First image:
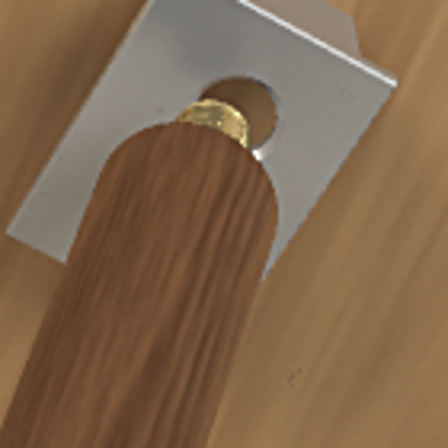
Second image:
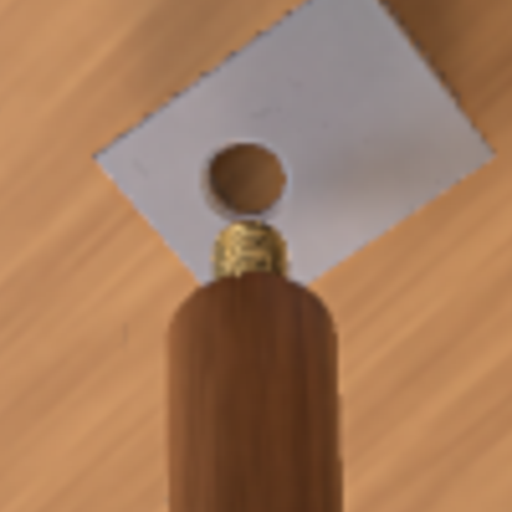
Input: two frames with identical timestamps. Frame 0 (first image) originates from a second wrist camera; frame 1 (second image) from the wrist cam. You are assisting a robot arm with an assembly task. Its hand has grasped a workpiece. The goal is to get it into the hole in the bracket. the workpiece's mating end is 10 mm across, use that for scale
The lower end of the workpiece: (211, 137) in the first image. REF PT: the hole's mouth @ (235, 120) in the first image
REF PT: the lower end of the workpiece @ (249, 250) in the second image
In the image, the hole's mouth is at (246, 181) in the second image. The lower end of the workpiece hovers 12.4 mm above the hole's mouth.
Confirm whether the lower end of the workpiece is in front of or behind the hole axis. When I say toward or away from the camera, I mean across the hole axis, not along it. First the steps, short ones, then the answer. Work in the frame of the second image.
The second image: tip at (249, 250), hole at (246, 181)
The first image: tip at (211, 137), hole at (235, 120)
Let g be the gap along the axis, d the offset away from the second image's camera, and s the offset to the right in the second image
s ≈ 2.4 mm
In the second image it looks 8.6 mm out along the axis: 0.36 g + 0.93 d - 0.01 s = 8.6
In the first image it looks 2.0 mm out along the axis: 0.45 g - 0.88 d + 0.13 s = 2.0
Solving: g = 12.5 mm, d = 4.5 mm
So: Behind
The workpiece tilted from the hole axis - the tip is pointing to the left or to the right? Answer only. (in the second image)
Left
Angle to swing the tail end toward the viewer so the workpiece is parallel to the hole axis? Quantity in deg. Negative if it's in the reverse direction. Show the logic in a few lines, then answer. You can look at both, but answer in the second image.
Tip at (249, 250)
50 mm back along its center line: (256, 507)
If it were straight, that would be at (210, 448)
The difference has a component of 53.1 px away from the viewer
At about 8.58 px/mm, that's 53.1 / 8.58 = 6.2 mm
Its tail end leans asin(6.2 / 50) = 7° that way, so its tip points toward the viewer
So: 7
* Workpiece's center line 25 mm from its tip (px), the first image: (179, 225)
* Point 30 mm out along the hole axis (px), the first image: (240, 244)
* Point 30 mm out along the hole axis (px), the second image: (225, 271)
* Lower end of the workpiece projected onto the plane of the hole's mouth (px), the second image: (256, 214)
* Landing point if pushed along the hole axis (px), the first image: (211, 92)
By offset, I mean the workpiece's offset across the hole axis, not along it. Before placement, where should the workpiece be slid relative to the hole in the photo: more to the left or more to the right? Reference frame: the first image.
It should be slid more to the right.
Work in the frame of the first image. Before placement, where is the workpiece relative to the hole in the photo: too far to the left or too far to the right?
It's too far to the left.
